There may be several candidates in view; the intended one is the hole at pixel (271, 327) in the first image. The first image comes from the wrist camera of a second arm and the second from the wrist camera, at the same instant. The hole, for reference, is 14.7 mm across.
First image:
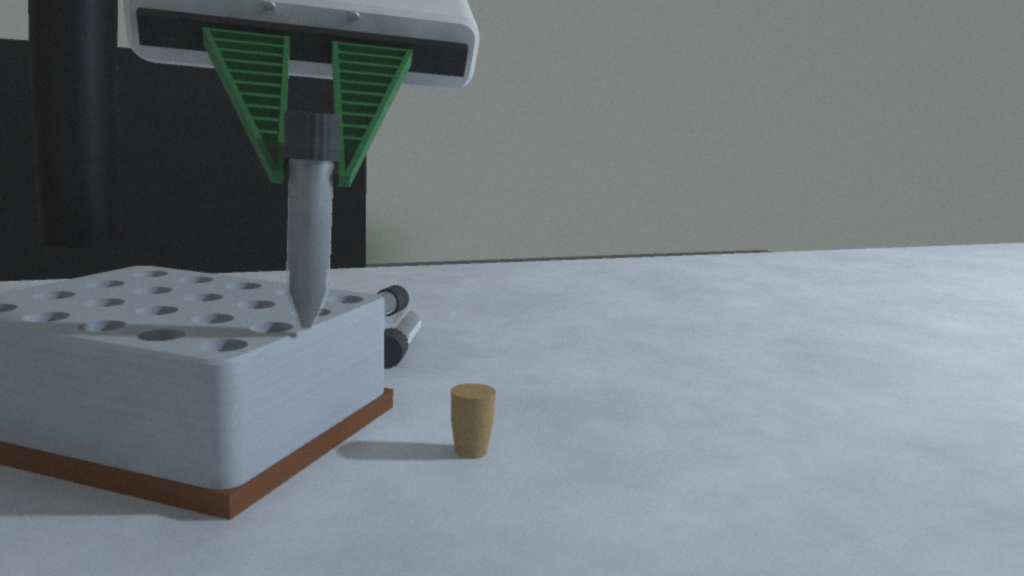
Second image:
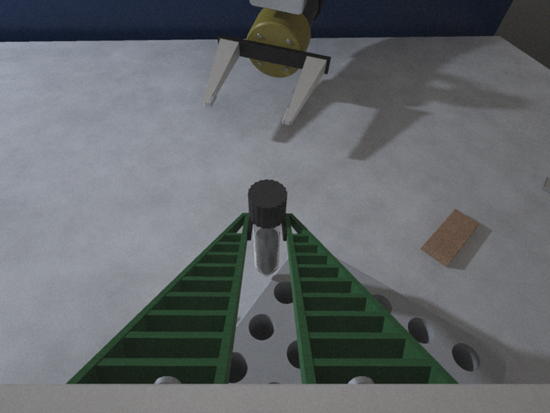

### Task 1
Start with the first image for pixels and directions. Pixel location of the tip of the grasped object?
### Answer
[306, 329]
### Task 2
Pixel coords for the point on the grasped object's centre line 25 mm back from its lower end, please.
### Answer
[308, 258]
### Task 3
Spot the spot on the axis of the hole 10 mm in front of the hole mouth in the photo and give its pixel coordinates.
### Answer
[271, 299]
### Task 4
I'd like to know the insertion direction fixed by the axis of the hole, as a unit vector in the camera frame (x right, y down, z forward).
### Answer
[-0.05, 0.98, 0.21]
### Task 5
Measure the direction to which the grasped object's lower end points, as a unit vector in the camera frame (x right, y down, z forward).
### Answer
[-0.08, 0.98, 0.20]
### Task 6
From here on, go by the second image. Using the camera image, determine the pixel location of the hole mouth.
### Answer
[285, 292]
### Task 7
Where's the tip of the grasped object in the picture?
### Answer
[266, 274]
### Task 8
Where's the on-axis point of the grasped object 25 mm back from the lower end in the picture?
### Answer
[266, 252]
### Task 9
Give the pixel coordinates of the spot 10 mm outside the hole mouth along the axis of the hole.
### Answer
[287, 284]
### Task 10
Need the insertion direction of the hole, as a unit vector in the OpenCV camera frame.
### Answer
[-0.06, 0.65, 0.76]
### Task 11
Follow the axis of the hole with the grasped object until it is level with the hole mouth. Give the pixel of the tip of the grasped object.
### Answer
[266, 275]
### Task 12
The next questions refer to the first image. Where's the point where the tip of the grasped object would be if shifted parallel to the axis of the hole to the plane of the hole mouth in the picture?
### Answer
[306, 334]
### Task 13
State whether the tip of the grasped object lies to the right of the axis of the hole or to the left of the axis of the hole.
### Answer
right
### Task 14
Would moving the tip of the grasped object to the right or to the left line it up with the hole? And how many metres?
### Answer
left, 0.0117 m
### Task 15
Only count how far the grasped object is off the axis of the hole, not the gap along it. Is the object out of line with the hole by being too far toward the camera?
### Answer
Yes
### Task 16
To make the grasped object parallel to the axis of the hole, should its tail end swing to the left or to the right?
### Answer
left
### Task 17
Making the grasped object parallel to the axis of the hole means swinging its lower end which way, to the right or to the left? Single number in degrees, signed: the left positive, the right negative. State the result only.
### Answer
-2
